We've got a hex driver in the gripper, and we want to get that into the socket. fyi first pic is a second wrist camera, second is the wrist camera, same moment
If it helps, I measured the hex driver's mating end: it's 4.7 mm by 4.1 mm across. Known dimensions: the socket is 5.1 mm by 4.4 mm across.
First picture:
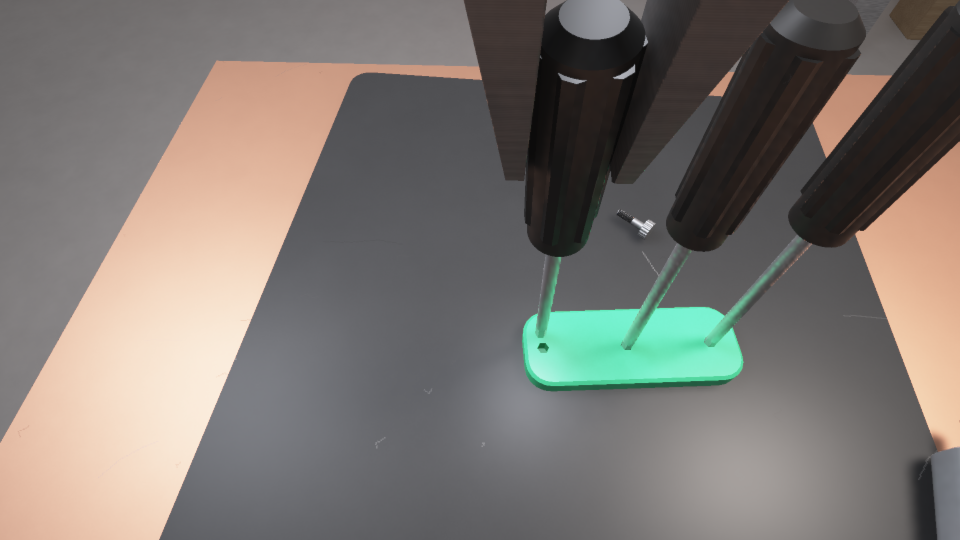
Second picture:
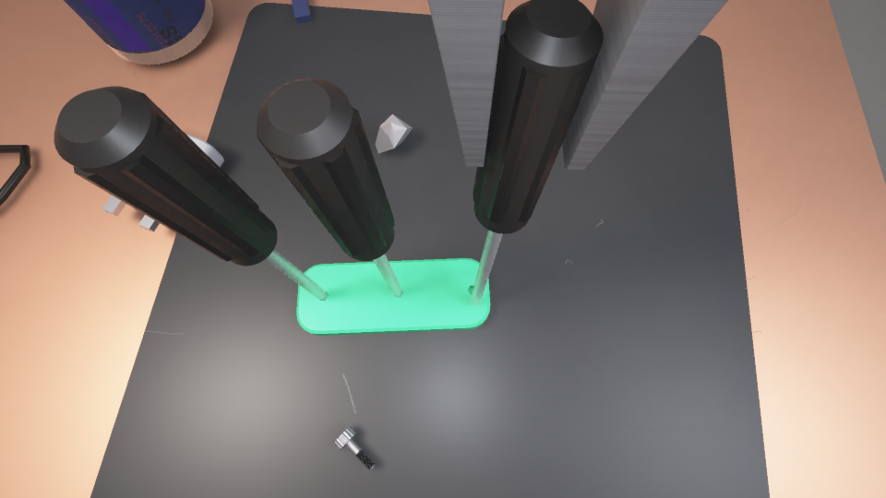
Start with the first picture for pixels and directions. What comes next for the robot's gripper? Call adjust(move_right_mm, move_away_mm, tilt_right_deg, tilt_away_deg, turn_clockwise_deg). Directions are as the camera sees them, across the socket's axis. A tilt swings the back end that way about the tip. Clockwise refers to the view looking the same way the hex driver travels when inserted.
adjust(2.4, -5.4, 1, 7, -5)
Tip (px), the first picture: [540, 333]
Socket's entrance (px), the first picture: [543, 347]
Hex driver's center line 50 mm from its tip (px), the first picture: [548, 286]
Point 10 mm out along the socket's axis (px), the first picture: [545, 337]
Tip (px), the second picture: [475, 301]
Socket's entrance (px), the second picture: [472, 289]
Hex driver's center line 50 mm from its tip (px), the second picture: [487, 259]
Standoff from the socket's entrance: 0.2 cm
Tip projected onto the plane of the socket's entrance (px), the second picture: [475, 302]
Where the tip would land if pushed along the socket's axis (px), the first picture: [540, 335]
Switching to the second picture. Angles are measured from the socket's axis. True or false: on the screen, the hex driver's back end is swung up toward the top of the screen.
True
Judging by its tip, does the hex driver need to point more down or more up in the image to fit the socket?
up
